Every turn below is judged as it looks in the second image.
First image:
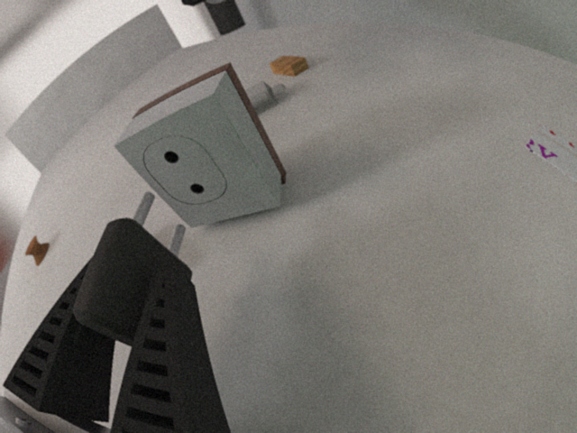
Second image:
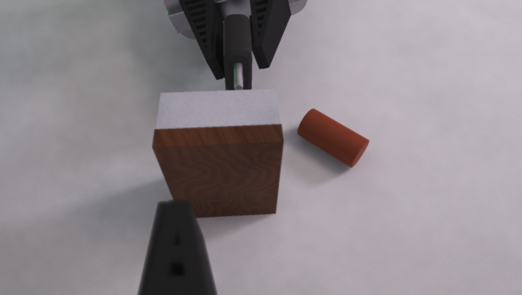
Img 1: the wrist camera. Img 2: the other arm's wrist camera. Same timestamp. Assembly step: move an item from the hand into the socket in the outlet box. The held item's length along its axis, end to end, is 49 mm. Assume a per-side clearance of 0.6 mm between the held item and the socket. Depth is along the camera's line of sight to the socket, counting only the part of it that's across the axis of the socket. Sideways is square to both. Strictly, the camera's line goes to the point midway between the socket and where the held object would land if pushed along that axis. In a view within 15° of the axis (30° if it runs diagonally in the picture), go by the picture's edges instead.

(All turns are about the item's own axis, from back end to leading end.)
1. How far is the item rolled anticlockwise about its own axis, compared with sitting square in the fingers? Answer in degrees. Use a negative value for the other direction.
-17
